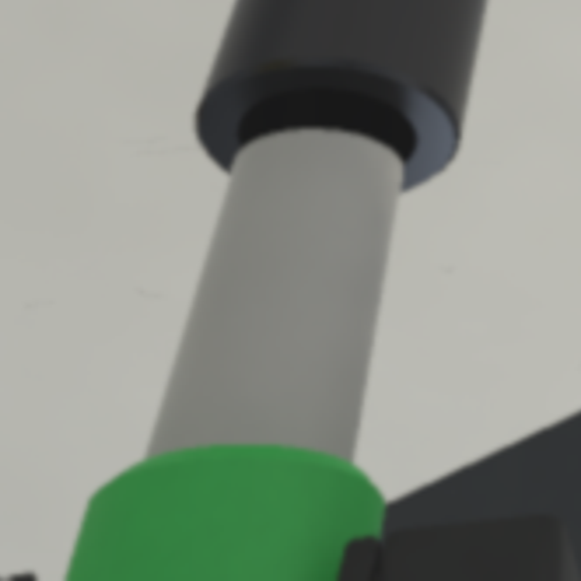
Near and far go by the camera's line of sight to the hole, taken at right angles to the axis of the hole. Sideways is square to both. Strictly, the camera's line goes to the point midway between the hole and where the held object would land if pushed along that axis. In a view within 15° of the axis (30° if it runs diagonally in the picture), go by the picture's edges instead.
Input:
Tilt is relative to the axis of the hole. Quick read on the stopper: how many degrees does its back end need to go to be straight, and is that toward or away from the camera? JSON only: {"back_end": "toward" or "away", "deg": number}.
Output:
{"back_end": "toward", "deg": 4}
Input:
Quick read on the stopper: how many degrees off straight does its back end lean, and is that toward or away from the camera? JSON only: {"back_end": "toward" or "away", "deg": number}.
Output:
{"back_end": "away", "deg": 4}
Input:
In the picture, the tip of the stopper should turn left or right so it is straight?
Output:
right
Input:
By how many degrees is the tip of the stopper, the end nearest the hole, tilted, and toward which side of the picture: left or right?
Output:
2° to the left
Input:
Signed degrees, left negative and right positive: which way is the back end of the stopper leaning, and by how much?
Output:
+2°
